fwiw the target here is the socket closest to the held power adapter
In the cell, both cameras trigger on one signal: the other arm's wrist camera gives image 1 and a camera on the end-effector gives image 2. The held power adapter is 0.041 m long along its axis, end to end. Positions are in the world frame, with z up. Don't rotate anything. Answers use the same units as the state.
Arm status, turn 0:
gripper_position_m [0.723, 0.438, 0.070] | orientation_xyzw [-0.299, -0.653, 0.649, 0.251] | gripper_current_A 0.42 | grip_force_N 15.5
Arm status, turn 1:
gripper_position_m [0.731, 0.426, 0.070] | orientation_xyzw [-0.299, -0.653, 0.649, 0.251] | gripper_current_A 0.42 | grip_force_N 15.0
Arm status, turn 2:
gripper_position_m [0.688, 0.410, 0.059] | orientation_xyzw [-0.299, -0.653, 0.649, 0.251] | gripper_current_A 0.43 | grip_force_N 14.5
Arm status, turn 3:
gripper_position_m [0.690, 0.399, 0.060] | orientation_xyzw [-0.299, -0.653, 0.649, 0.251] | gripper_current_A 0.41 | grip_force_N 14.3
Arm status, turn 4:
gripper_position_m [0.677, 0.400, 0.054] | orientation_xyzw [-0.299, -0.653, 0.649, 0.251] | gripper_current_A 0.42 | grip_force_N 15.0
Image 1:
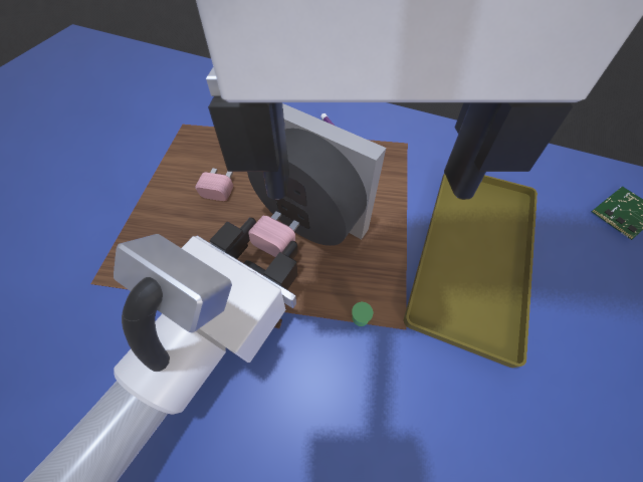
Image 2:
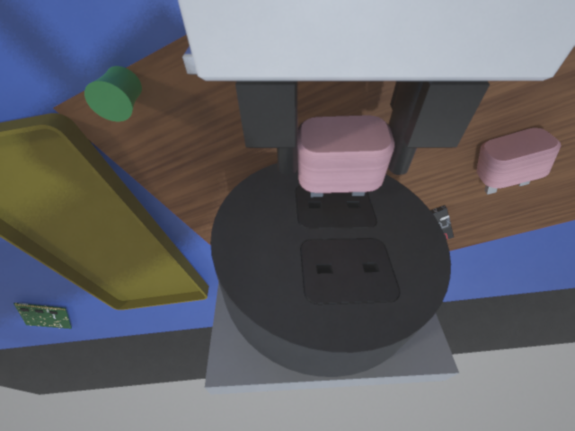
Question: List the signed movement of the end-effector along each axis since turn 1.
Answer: [-0.054, -0.026, -0.016]
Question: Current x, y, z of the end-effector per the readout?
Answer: [0.677, 0.400, 0.054]
